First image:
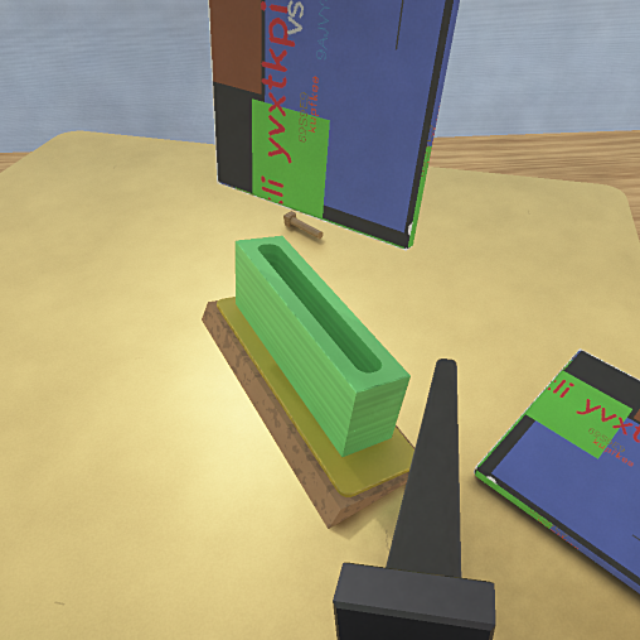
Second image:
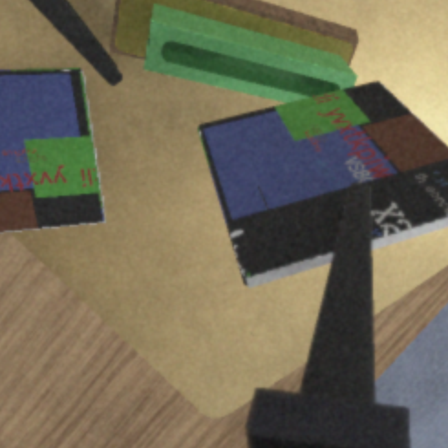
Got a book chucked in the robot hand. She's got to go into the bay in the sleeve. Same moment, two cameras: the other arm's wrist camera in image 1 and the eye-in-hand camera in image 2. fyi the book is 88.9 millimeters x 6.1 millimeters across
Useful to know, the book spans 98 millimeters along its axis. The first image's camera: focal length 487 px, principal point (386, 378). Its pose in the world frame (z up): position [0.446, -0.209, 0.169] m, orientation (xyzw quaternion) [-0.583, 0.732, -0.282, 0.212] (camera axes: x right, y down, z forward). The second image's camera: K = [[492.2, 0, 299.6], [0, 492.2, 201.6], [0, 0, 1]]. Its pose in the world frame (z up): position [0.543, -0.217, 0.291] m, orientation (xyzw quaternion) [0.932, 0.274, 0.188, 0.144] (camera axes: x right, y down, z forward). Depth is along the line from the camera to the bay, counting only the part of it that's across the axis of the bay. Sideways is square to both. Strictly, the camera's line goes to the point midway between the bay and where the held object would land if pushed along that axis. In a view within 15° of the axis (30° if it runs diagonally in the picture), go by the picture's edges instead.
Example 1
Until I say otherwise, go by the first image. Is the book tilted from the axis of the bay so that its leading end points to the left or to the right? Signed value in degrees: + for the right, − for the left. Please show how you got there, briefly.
Leading end at (308, 213)
50 mm back along its center line: (317, 58)
If it were straight, that would be at (323, 62)
The difference has a component of 6.4 px to the left
At about 3.22 px/mm, that's 6.4 / 3.22 = 2.0 mm
Its back end leans asin(2.0 / 50) = 2° that way, so its leading end points to the right
So: 2
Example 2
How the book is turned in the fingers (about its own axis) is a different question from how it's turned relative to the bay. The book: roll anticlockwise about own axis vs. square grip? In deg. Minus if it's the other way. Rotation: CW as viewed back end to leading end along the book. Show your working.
Across its leading end, its midline runs from (224, 183) to (406, 248)
Square in the fingers, that would run from (234, 181) to (398, 252)
So it's rolled about 7° anticlockwise
So: 7
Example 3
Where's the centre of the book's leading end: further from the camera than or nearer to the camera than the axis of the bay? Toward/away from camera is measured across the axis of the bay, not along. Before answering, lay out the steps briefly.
The first image: leading end at (308, 213), bay at (313, 299)
The second image: leading end at (291, 106), bay at (256, 73)
Let g be the gap along the axis, d the offset away from the first image's camera, and s the offset to the right in the first image
s ≈ -5.2 mm
In the first image it looks 32.0 mm out along the axis: 0.83 g + 0.55 d + 0.01 s = 32.0
In the second image it looks 19.6 mm out along the axis: 0.36 g + 0.86 d + 0.36 s = 19.6
Solving: g = 30.5 mm, d = 12.2 mm
So: Further
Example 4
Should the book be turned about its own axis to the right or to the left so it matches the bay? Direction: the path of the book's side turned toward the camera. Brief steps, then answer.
Across its leading end, its midline runs from (224, 183) to (406, 248)
Matched to the bay, that would run from (262, 179) to (370, 258)
So it's rolled about 26° to the right
So: Left
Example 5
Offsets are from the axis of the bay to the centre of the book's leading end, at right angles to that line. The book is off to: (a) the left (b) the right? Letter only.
a
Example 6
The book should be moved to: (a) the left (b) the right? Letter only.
b
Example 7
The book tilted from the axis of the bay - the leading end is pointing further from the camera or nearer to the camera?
Nearer
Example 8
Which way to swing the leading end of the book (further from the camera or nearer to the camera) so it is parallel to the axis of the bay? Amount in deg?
6 degrees further
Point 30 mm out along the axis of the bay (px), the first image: (321, 231)
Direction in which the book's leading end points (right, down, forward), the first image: [-0.15, 0.80, 0.58]
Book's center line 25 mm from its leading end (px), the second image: (308, 132)
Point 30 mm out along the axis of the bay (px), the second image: (265, 96)
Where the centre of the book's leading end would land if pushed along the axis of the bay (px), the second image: (279, 82)
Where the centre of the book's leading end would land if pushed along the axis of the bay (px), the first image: (302, 282)
